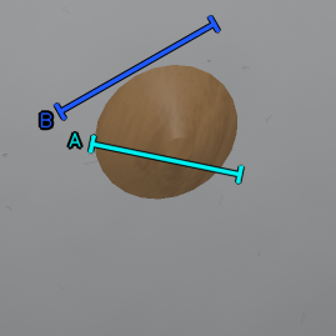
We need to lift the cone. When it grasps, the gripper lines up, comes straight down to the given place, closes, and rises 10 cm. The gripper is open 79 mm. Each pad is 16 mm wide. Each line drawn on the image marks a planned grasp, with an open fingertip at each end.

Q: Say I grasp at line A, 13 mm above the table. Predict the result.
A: It slips out of the fingers as they lift.
